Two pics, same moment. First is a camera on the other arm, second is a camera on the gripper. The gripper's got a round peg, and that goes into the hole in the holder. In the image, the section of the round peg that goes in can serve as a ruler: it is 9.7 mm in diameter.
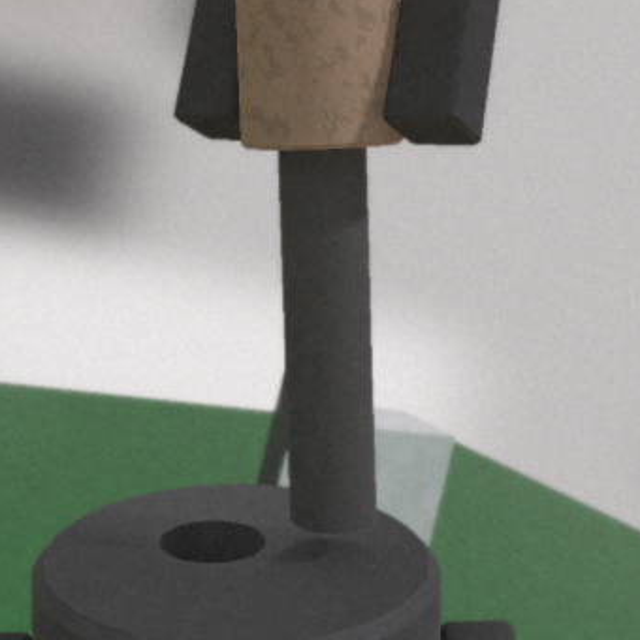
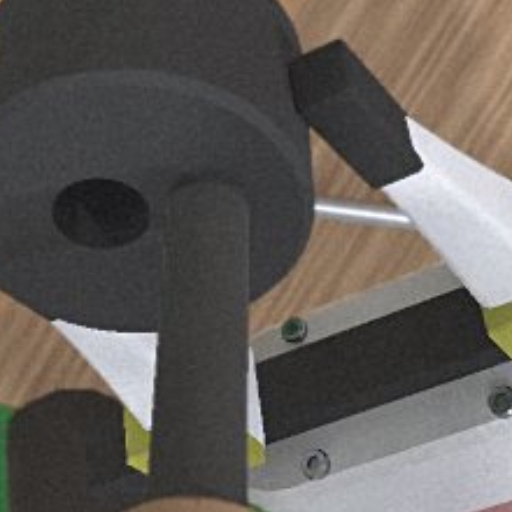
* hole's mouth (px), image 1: (212, 540)
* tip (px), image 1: (333, 516)
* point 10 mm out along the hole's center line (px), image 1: (212, 454)
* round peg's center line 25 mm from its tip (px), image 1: (326, 294)
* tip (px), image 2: (207, 211)
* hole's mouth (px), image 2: (101, 214)
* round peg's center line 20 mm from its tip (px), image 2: (202, 353)
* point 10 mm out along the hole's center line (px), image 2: (94, 277)
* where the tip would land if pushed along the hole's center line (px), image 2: (208, 187)
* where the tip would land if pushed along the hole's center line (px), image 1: (333, 550)

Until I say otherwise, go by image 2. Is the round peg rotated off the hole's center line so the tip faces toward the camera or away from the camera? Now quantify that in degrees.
2° toward

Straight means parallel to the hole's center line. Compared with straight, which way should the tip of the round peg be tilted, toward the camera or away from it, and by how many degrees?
Away from the camera, 2°

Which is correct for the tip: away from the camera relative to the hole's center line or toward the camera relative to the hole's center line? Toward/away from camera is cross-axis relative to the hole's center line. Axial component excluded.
toward

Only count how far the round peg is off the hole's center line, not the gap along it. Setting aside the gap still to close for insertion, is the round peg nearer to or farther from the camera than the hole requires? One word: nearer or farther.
nearer

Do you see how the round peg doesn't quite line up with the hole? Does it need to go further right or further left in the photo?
It needs to go further left.

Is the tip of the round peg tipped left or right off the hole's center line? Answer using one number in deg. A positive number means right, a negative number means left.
1
